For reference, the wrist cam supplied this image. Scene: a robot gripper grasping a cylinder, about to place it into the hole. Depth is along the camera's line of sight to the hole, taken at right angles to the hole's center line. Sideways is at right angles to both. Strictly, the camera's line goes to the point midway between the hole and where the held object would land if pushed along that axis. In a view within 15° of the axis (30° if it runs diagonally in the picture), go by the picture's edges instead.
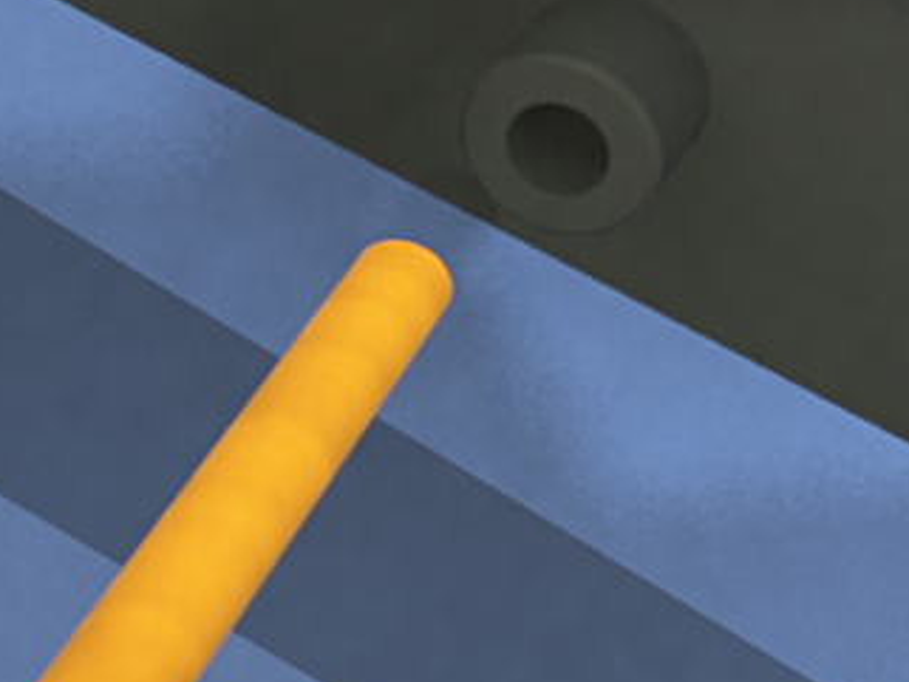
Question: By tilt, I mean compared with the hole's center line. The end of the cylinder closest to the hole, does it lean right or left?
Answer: It leans left.
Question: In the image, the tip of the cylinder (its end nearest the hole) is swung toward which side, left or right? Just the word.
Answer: left
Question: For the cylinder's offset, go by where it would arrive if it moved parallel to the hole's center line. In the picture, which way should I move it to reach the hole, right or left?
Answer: right
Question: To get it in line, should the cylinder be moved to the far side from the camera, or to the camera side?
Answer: To the camera side, 4.2 mm.
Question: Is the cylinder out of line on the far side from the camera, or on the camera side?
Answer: On the far side from the camera, 4.2 mm.
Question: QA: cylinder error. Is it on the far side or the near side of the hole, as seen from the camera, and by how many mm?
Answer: Far side, 4.2 mm
